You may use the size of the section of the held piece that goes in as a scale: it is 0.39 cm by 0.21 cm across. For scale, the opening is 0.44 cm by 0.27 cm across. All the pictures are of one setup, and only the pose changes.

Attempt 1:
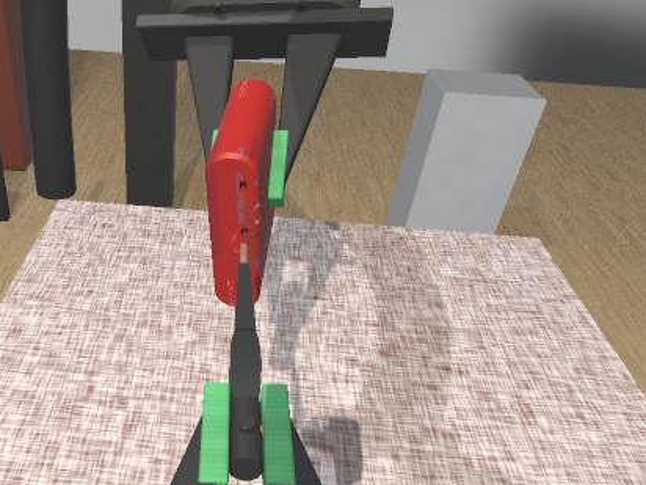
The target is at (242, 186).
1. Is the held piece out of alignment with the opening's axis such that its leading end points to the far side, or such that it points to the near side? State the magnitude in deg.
far side, 7.6 degrees

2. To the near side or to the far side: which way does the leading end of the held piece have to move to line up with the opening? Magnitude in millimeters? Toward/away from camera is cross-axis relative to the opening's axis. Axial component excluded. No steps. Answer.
near side, 5 mm
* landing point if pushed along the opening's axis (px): (253, 202)

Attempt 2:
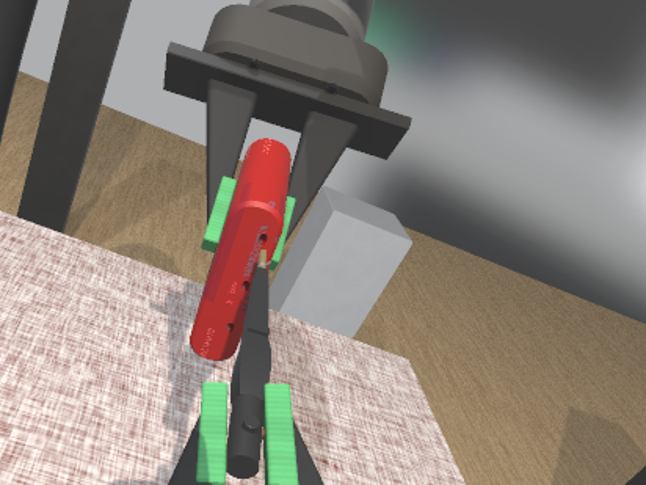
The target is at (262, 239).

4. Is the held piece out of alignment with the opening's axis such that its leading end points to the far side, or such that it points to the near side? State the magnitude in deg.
near side, 0.3 degrees

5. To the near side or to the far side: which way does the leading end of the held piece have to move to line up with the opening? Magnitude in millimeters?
near side, 1 mm
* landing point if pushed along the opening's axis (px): (264, 243)
